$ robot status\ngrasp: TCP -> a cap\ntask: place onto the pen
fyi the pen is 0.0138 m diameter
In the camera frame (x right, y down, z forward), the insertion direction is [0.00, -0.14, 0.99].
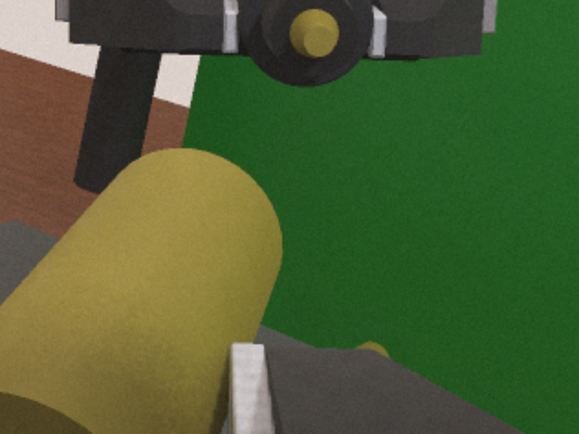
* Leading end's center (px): (189, 236)
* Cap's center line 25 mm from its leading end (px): (92, 400)
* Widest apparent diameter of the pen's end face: 31 px
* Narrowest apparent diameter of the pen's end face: 30 px
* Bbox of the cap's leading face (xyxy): [101, 146, 282, 323]
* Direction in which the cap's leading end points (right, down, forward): [0.24, -0.19, 0.95]
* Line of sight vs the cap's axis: 30°
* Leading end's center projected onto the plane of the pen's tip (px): (194, 117)
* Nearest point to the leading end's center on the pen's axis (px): (373, 126)
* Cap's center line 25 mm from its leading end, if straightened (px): (183, 388)

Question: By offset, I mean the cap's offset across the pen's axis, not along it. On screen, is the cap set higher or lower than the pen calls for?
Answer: lower

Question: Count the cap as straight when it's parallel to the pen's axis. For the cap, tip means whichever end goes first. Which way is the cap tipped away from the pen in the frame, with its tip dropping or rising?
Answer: rising

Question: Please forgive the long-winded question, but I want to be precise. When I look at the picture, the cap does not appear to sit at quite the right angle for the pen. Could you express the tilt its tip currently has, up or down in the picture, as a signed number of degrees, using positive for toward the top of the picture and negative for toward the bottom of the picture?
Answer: +3°

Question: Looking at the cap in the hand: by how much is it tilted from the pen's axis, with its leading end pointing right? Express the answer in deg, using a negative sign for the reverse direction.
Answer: 14

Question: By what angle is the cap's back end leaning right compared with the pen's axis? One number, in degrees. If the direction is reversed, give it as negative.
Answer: -14

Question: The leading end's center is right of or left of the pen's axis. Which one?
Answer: Left

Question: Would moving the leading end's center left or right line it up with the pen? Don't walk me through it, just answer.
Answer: Right
